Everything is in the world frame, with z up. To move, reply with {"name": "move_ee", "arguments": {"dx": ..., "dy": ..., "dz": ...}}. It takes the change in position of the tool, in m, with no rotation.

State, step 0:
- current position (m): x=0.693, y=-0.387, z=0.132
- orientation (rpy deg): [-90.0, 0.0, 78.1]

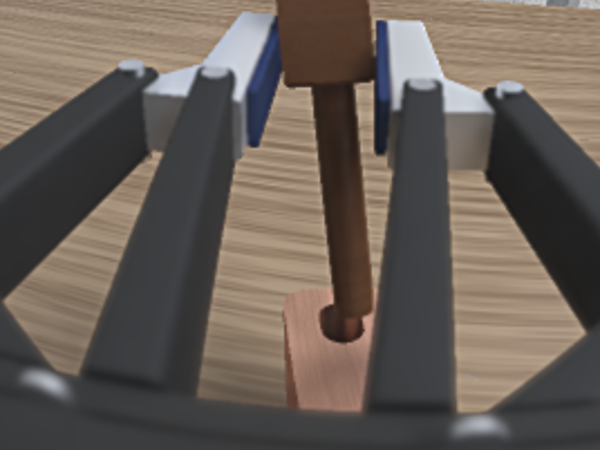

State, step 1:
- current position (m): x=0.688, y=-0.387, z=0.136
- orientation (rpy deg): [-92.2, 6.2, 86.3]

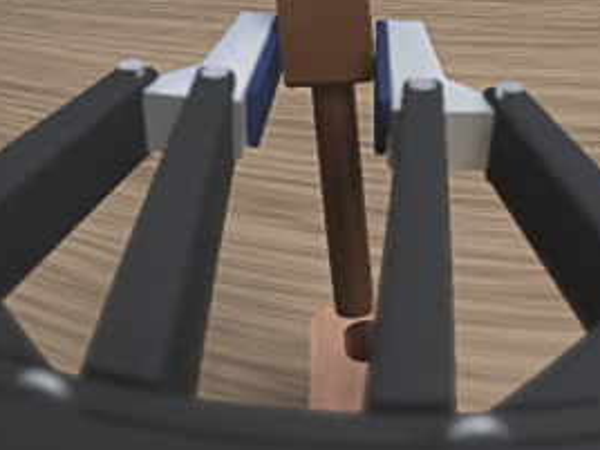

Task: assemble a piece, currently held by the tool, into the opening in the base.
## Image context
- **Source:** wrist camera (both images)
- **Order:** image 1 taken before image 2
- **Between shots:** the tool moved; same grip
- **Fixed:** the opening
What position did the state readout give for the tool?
x=0.688, y=-0.387, z=0.136

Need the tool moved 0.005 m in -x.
{"name": "move_ee", "arguments": {"dx": -0.005, "dy": 0.000, "dz": 0.000}}

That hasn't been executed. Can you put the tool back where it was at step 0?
{"name": "move_ee", "arguments": {"dx": 0.005, "dy": 0.000, "dz": -0.004}}
